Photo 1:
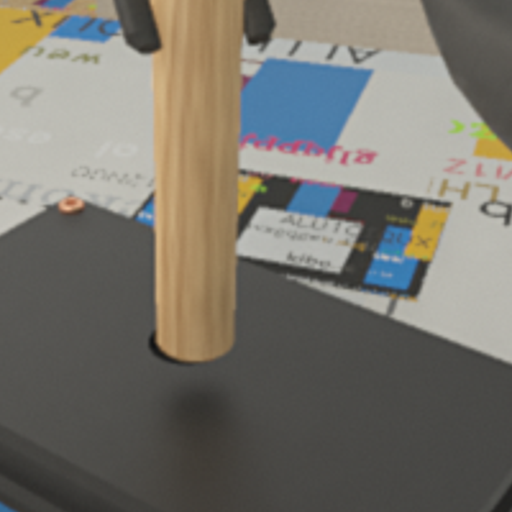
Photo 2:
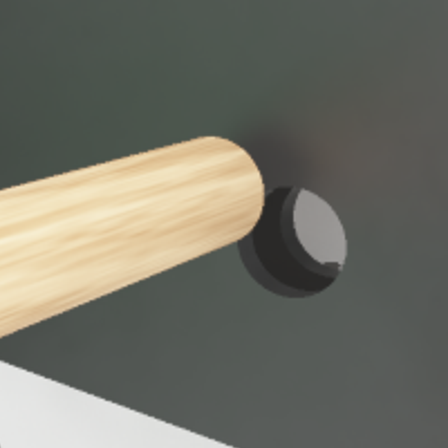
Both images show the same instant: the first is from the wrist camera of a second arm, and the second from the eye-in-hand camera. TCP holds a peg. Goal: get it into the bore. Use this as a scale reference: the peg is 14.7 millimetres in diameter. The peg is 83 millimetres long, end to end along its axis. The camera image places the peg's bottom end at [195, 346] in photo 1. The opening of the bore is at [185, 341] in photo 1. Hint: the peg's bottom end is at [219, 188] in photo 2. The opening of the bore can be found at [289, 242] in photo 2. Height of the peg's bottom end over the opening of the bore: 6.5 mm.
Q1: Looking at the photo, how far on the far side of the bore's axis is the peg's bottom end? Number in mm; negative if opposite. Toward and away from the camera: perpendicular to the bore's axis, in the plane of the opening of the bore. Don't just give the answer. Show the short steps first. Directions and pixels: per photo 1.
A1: Photo 1: tip at [195, 346], bore at [185, 341]
Photo 2: tip at [219, 188], bore at [289, 242]
Let g be the gap along the axis, d the offset away from photo 1's camera, and s the offset to the right in photo 1
s ≈ 1.9 mm
In photo 1 it looks -0.9 mm out along the axis: 0.81 g + 0.59 d = -0.9
In photo 2 it looks -10.4 mm across the axis (down is positive): 1.0 d + 0.06 s = -10.4
Solving: g = 6.5 mm, d = -10.5 mm
Final answer: -10.5

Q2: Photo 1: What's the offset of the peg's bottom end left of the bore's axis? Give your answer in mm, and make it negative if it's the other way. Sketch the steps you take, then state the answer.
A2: Tip at [195, 346], bore at [185, 341]
Gap along the axis ≈ 6.5 mm
Pushed straight in, it lands at [196, 373]
Its miss has a component of 9.6 px right
Scale that way ≈ 5.0 px/mm
Offset = 9.6 / 5.0 = 1.9 mm
Final answer: -1.9

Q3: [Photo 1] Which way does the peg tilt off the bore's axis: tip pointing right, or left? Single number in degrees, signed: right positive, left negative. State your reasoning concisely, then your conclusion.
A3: Tip at [195, 346]
50 mm back along its center line: [197, 105]
If it were straight, that would be at [191, 106]
The difference has a component of 6.0 px right
At about 5.96 px/mm, that's 6.0 / 5.96 = 1.0 mm
Its back end leans asin(1.0 / 50) = 1° that way, so its tip points left
Final answer: -1
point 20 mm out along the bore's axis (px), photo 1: [183, 258]
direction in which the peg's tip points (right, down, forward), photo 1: [-0.02, 0.83, 0.56]
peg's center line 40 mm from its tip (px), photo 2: [41, 248]
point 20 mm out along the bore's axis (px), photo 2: [219, 272]
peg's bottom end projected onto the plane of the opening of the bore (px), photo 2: [241, 181]

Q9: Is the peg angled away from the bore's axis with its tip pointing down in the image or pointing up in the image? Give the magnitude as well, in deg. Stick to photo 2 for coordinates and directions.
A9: up, 1 deg

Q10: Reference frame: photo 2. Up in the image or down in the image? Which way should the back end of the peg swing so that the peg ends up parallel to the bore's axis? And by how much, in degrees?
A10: up, 1 deg
